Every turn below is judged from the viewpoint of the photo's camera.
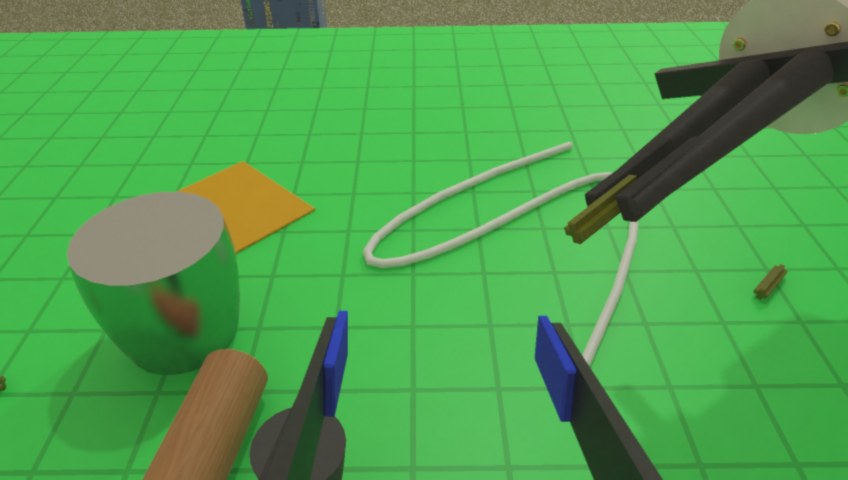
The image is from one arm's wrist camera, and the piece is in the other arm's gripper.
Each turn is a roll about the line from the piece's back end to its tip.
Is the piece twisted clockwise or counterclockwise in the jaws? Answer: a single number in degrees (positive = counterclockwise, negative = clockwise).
-5.7
